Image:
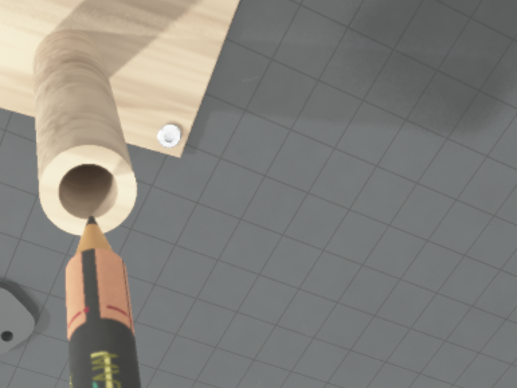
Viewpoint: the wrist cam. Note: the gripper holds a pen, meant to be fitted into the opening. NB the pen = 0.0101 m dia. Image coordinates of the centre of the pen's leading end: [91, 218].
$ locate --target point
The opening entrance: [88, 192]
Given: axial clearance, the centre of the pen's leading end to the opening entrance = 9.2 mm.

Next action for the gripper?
Swing the pen's rear end 2.2° to the right and 5.9° nearer to the camera, pivoting on its leading end. Shift the pen 0.7 mm nearer to the camera. Then slide it straight in.
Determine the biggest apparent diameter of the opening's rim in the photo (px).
60
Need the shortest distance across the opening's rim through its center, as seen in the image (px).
55
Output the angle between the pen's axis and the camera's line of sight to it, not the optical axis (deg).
32.8
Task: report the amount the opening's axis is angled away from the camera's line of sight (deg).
25.2
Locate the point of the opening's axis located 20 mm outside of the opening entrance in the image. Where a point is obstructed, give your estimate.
[96, 243]
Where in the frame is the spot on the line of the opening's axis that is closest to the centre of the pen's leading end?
[91, 214]
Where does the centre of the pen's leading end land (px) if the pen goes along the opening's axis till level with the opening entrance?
[87, 195]
